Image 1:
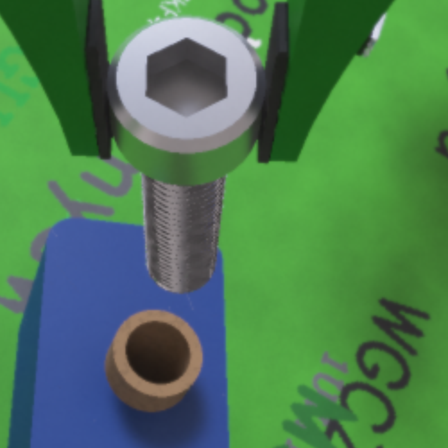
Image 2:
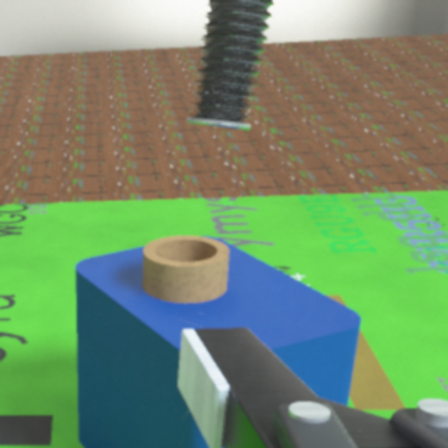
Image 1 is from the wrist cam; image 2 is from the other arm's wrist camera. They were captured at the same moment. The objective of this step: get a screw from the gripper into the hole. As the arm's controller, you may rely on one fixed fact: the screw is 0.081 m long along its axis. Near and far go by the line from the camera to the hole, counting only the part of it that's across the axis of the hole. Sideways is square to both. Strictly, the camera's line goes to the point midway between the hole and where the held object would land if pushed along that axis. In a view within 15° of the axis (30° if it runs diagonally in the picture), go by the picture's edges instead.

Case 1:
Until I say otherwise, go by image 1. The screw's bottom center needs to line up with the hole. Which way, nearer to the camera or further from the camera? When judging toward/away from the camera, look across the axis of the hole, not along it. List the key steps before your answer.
Image 1: bottom at [181, 261], hole at [158, 352]
Image 2: bottom at [218, 126], hole at [185, 250]
Let g be the gap along the axis, d the offset away from image 1's camera, and s the offset to the right in image 1
s ≈ -5.8 mm
In image 1 it looks 19.7 mm out along the axis: 0.45 g + 0.89 d + 0.02 s = 19.7
In image 2 it looks 30.0 mm out along the axis: 0.93 g - 0.36 d - 0.04 s = 30.0
Solving: g = 34.0 mm, d = 5.1 mm
Answer: nearer

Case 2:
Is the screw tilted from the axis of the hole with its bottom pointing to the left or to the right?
right

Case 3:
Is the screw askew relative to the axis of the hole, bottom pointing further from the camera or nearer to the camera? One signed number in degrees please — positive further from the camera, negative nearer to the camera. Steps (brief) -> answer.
Bottom at [181, 261]
50 mm back along its center line: [184, 165]
If it were straight, that would be at [249, 136]
The difference has a component of 50.1 px nearer to the camera
At about 4.29 px/mm, that's 50.1 / 4.29 = 11.7 mm
Its tail end leans asin(11.7 / 50) = 14° that way, so its bottom points further from the camera
Answer: 14
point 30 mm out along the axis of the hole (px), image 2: [191, 138]
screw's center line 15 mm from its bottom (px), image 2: [229, 61]
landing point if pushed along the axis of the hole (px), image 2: [210, 257]
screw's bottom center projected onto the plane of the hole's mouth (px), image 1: [147, 324]
